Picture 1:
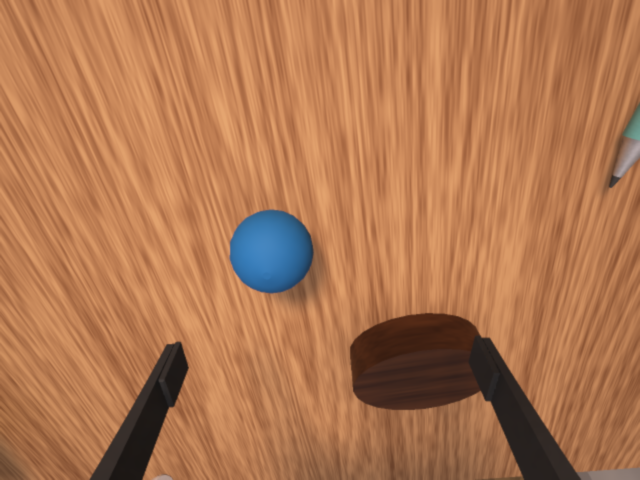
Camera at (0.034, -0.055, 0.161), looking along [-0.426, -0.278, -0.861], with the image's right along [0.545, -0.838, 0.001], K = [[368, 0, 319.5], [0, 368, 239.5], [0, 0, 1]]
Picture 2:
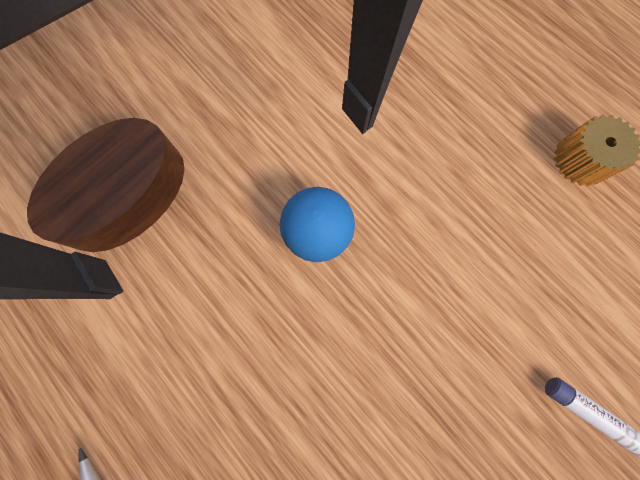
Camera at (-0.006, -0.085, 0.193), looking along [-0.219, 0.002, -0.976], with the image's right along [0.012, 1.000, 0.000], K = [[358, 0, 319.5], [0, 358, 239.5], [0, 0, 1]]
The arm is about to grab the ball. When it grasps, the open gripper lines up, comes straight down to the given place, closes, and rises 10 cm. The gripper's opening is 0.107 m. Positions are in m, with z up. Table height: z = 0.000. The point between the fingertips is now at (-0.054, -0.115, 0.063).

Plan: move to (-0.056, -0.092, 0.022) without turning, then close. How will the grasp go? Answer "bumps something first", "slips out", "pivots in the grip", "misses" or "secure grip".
secure grip

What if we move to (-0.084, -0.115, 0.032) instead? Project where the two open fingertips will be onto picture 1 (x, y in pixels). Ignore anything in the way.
(181, 341) and (402, 337)

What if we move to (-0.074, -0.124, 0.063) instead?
(185, 391) and (450, 386)
